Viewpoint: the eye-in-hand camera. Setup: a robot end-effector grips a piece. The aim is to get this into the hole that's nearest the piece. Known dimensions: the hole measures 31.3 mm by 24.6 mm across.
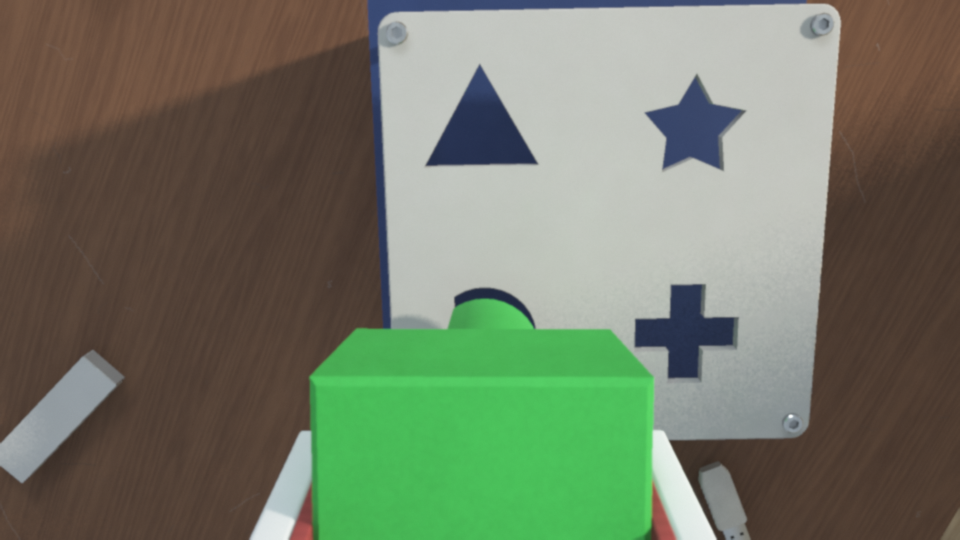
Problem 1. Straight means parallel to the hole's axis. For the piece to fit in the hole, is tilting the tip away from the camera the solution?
No
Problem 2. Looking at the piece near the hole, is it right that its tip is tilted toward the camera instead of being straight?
No
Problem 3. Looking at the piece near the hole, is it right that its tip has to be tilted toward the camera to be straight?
Yes
